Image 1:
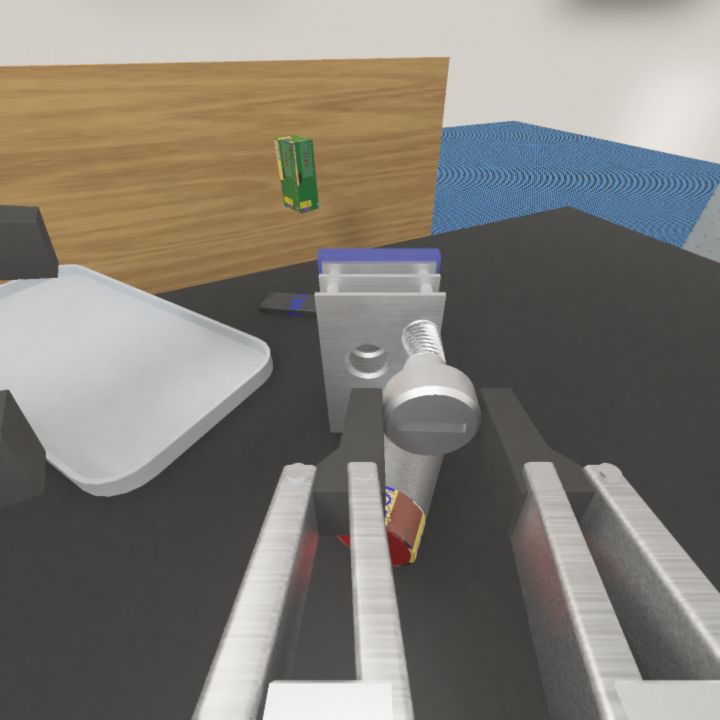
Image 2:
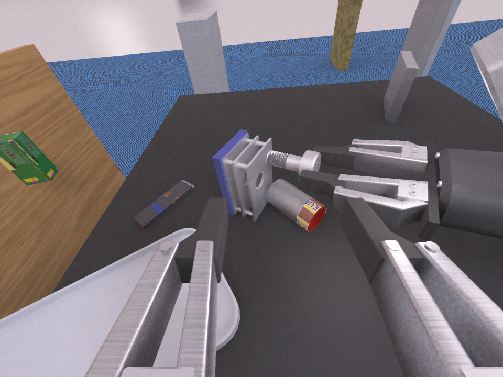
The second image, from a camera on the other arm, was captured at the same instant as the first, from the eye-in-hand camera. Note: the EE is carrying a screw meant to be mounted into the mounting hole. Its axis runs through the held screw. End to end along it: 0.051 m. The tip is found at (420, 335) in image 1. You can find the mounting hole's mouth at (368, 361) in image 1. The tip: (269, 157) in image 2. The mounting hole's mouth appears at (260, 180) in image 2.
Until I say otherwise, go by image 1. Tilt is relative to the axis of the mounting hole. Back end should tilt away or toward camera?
away
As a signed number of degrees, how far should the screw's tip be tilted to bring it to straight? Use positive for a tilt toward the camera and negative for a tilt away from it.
+3.5°
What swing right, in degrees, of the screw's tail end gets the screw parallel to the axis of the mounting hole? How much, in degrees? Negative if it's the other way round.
+2.1
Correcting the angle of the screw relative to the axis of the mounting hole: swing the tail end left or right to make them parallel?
Right
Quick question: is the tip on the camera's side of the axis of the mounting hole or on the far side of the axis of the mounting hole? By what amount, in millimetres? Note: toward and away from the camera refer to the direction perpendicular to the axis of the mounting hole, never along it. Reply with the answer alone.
12.6 mm to the camera's side
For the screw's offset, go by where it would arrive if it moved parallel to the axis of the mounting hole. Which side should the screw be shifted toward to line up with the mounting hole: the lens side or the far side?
the far side
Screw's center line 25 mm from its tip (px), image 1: (425, 373)
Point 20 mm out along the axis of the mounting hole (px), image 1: (367, 394)
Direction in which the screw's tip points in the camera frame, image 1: [0.04, -0.62, 0.78]
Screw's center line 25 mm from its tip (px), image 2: (291, 162)
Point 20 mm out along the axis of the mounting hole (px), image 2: (278, 185)
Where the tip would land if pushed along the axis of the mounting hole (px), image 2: (268, 157)
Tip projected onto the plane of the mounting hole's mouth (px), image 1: (420, 334)
